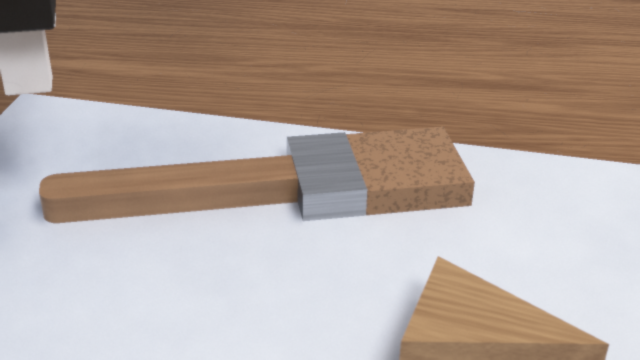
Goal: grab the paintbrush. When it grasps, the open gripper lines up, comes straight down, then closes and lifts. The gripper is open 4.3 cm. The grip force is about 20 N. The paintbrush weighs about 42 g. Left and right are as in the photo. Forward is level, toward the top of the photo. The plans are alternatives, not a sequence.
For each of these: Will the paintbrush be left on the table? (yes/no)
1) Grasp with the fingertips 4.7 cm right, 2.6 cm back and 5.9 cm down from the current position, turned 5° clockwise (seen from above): yes
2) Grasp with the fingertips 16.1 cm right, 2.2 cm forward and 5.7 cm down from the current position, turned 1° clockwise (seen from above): yes
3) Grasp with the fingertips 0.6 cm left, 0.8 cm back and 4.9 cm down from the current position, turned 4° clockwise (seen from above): yes
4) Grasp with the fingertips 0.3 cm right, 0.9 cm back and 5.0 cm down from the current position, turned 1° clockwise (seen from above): yes
